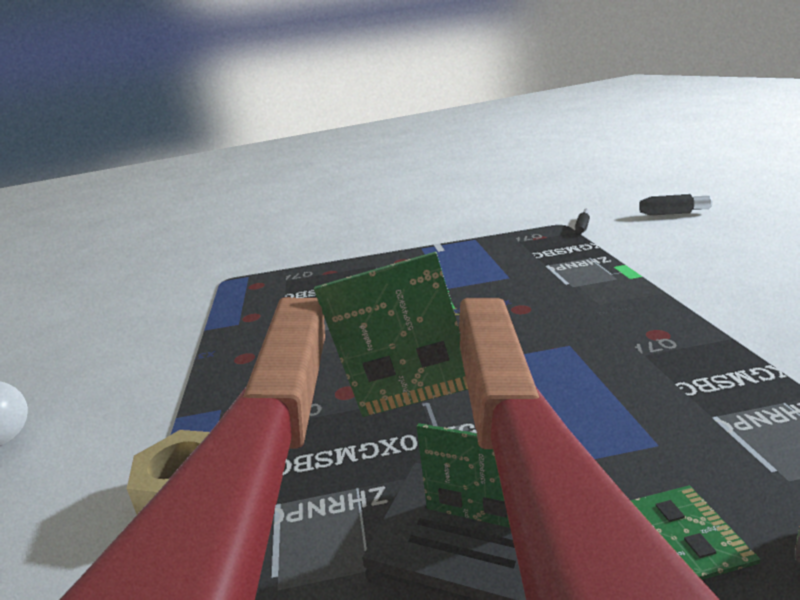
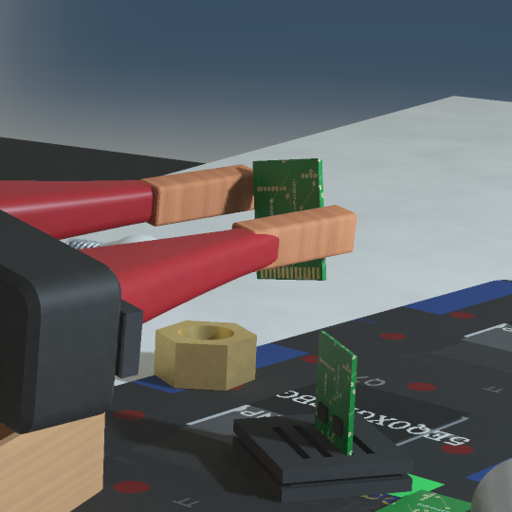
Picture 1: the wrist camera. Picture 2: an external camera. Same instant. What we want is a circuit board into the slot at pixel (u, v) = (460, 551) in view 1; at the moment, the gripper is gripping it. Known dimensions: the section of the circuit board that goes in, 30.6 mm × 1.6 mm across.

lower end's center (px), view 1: (418,401)
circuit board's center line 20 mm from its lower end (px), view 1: (396,334)
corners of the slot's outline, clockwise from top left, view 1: (411,534), (516,560), (514,568), (407,541)
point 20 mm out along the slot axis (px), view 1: (454,497)
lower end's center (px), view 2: (291,279)
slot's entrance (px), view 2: (290,442)
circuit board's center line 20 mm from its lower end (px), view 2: (288,215)
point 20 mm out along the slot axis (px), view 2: (293,380)
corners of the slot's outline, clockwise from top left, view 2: (270,427), (279,426), (311,458), (303,459)
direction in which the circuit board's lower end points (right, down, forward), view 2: [0.04, 1.00, 0.00]
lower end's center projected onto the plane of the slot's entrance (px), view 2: (283,435)
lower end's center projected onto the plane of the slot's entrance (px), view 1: (436,544)

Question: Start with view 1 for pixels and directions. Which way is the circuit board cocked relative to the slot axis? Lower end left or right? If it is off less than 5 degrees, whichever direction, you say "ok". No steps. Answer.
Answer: right

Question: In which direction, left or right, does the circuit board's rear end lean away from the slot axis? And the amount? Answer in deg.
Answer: 11 degrees left

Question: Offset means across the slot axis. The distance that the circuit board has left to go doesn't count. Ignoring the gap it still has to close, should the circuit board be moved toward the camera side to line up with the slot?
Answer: Yes

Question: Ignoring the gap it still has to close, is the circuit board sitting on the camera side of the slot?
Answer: No

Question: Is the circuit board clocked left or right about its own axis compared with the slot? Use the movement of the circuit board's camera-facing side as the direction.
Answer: right

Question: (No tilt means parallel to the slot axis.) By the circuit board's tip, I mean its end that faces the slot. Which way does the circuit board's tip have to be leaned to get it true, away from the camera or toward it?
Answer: Away

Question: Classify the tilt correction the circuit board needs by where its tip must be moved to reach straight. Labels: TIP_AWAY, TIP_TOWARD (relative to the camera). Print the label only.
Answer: TIP_AWAY

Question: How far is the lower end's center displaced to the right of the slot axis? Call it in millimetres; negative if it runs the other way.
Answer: -6.7

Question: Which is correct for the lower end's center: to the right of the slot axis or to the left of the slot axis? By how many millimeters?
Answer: 6.7 mm left
